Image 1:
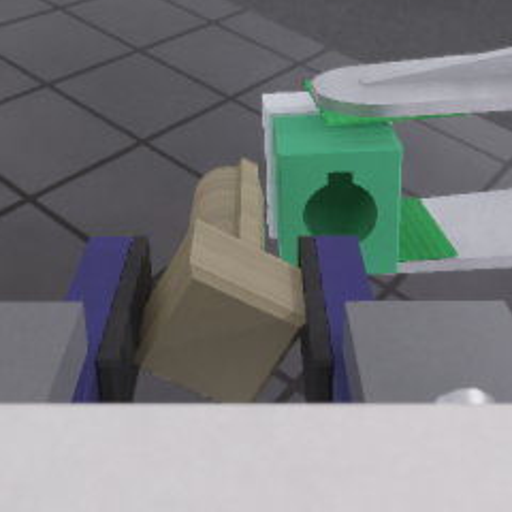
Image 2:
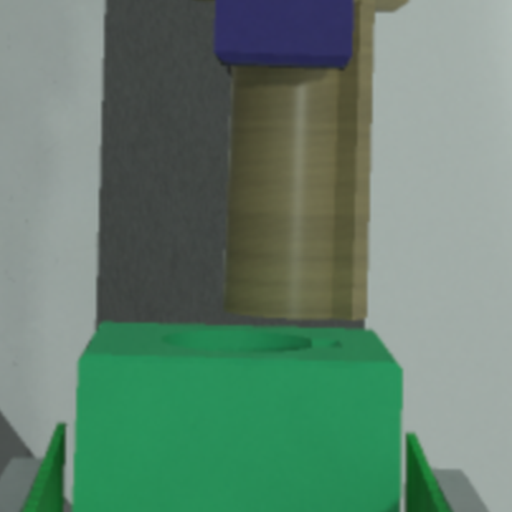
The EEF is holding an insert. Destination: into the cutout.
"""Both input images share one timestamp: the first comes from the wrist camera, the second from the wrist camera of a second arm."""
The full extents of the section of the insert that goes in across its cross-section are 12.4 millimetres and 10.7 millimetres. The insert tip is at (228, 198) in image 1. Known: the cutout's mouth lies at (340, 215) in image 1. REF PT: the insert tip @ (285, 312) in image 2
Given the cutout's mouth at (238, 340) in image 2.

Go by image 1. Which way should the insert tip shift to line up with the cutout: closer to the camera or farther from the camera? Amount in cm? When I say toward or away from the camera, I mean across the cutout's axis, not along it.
Farther, 0.57 cm
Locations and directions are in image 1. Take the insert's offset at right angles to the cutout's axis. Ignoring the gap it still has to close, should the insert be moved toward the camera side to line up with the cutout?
No
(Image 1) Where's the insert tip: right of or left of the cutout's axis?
Left
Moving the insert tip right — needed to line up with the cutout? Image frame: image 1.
Yes
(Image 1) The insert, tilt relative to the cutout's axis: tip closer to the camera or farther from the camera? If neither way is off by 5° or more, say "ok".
ok
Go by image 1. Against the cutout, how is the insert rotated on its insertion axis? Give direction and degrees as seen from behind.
Clockwise 31°
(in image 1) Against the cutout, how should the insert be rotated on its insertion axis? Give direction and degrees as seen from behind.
Anticlockwise 31°
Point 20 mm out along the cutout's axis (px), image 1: (358, 283)
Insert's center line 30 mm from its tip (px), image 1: (221, 304)
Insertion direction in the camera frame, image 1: [-0.01, -0.39, 0.92]
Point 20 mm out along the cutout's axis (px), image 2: (246, 73)
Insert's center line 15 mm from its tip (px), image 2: (291, 135)
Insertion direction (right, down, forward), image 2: [-0.03, 0.99, -0.12]
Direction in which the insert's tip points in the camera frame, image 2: [-0.04, 0.99, -0.14]
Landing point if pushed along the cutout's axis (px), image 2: (285, 314)
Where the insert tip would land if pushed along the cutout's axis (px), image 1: (228, 197)
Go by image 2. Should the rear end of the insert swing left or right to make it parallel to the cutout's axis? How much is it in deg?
Left, 1°
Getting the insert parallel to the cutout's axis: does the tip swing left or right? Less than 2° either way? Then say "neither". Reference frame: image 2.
neither
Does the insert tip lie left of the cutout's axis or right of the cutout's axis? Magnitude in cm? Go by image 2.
Right, 0.36 cm
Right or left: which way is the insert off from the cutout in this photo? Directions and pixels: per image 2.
It's off to the right.
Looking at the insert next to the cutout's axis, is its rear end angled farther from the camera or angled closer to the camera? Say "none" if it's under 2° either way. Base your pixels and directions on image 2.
none
